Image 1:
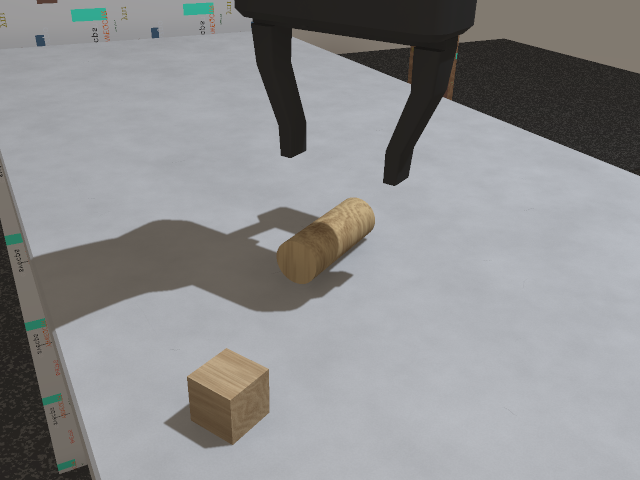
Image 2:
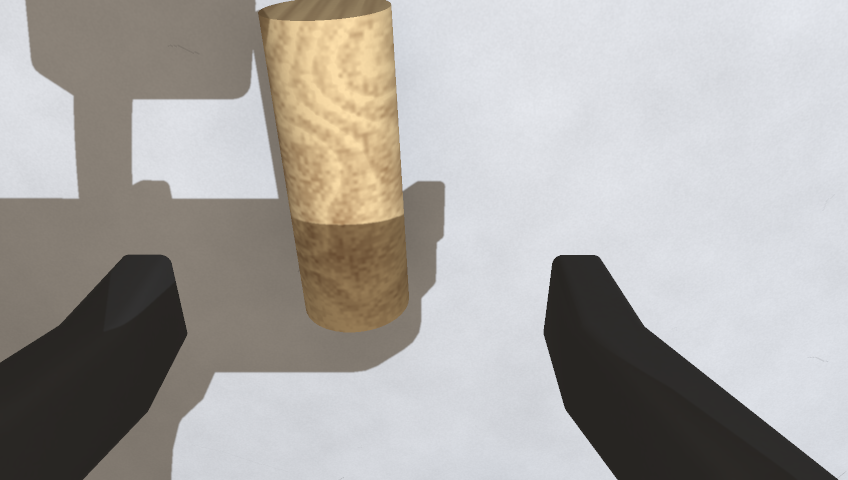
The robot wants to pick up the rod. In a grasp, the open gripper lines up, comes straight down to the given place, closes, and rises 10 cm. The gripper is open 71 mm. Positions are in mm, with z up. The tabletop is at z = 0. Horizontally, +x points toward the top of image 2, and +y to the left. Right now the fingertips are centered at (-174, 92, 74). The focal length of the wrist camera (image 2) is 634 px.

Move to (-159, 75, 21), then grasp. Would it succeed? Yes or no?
No

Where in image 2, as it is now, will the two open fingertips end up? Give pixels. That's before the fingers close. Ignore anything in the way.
(304, 126) and (584, 127)

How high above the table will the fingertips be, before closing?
21 mm
